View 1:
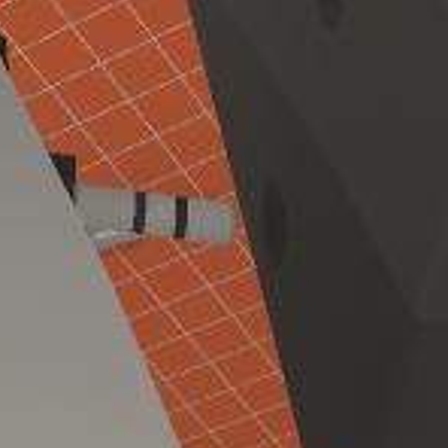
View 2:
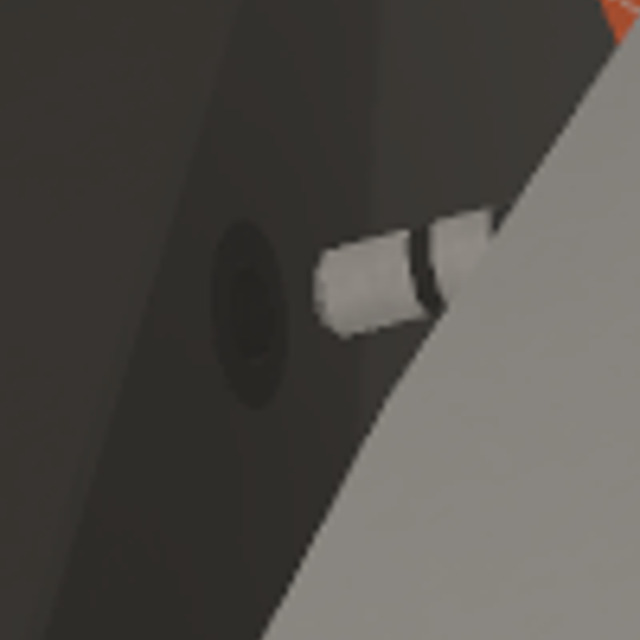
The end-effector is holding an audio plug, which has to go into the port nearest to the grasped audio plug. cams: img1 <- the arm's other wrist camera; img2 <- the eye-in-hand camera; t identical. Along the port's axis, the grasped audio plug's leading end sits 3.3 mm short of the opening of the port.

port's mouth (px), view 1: (273, 223)
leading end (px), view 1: (234, 224)
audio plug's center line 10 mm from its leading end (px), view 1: (117, 209)
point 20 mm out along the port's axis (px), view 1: (40, 219)
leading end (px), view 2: (323, 296)
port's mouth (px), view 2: (249, 313)
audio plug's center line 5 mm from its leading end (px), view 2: (439, 265)
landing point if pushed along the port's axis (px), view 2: (248, 310)
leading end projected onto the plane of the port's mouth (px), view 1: (272, 225)
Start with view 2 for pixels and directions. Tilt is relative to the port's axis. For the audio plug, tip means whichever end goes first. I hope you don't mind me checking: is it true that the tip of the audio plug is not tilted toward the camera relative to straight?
No
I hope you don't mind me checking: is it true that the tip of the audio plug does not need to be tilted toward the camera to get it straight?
Yes
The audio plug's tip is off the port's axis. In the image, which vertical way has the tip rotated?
Down
